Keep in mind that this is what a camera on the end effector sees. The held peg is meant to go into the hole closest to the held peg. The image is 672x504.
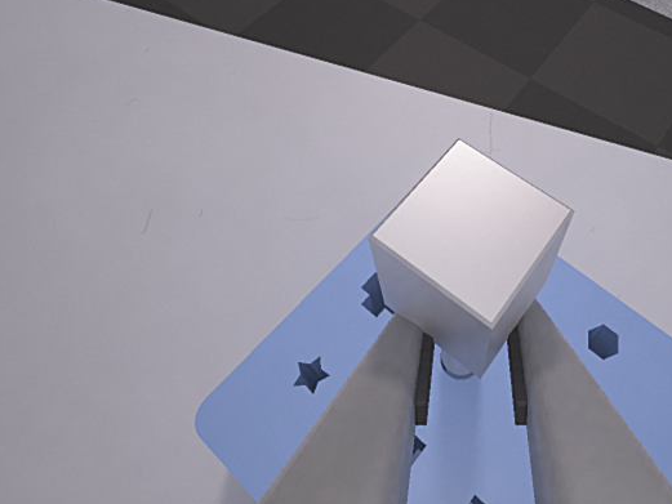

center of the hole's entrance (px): [460, 357]
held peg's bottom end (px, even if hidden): [461, 353]
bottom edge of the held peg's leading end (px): [461, 373]
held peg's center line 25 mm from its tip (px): [464, 321]
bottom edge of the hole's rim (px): [460, 379]
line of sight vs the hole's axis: 13.6 deg
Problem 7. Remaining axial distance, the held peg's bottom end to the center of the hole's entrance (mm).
Unclear when looking along the axis: roughly 0 to 14 mm. A side view would help.
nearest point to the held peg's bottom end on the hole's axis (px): [461, 353]
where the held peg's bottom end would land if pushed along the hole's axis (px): [460, 357]
